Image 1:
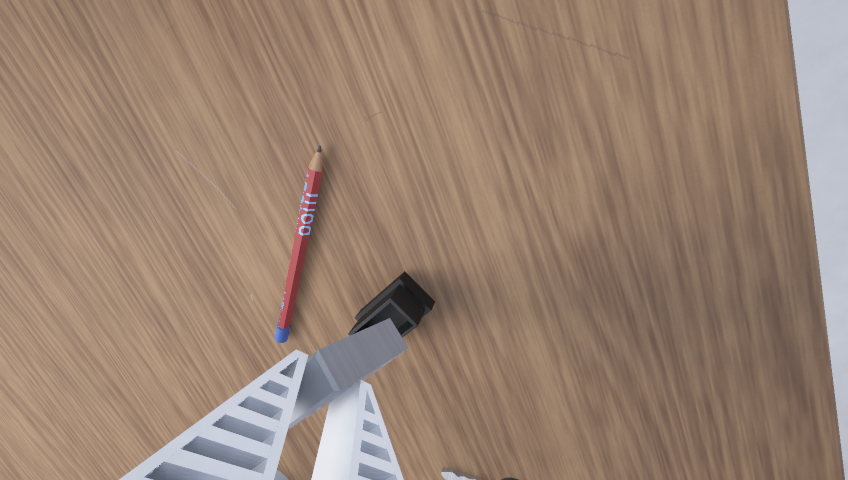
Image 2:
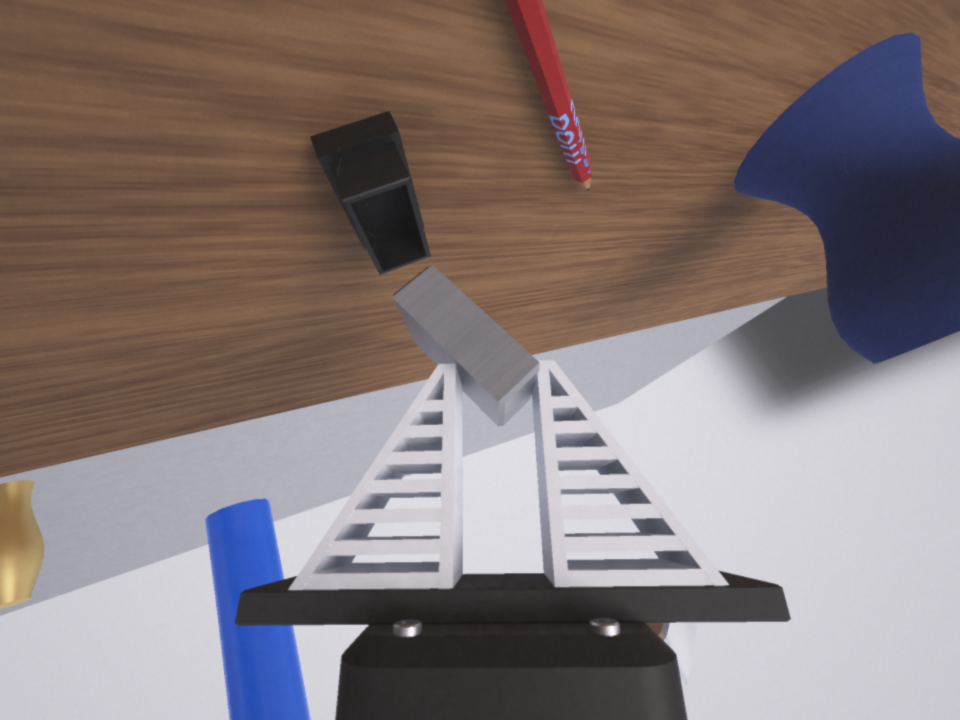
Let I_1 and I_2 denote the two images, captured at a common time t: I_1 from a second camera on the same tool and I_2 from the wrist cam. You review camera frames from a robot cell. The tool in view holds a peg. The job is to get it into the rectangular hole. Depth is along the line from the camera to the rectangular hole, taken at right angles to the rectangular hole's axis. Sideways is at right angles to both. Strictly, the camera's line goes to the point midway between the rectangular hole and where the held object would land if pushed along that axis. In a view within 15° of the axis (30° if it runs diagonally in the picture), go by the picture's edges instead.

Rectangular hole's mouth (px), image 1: (381, 330)
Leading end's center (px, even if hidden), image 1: (377, 349)
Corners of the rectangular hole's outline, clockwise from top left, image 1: (351, 335), (390, 302), (413, 325), (373, 356)
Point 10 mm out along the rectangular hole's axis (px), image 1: (373, 344)
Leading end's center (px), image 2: (419, 304)
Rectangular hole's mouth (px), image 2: (393, 233)
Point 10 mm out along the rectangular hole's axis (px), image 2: (404, 260)
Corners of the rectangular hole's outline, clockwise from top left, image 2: (350, 203), (406, 184), (426, 255), (383, 271)
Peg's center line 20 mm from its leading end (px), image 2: (467, 351)
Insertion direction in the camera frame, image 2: [-0.38, -0.86, 0.35]
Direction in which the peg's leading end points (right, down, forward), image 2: [-0.69, -0.67, 0.28]
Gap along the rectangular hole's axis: 20 mm
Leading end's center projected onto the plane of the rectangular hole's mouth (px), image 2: (398, 252)
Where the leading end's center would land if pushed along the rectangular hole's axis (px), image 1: (394, 321)
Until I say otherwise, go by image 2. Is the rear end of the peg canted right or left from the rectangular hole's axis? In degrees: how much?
22° right
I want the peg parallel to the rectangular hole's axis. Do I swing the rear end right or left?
Left
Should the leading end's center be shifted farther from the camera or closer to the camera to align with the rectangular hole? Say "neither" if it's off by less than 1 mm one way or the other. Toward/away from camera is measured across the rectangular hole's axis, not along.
Closer
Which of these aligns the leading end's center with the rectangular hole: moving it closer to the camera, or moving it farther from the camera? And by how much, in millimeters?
8 mm closer
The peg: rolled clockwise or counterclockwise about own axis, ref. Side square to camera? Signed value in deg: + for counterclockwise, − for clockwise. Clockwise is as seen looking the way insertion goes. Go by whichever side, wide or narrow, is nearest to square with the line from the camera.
-13
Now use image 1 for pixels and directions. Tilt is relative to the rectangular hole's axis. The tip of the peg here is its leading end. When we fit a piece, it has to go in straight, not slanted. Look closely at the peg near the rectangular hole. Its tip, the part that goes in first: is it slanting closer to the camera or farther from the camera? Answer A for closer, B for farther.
B
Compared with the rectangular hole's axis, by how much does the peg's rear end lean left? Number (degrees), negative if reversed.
20
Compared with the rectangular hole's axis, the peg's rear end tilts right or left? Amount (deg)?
20° left
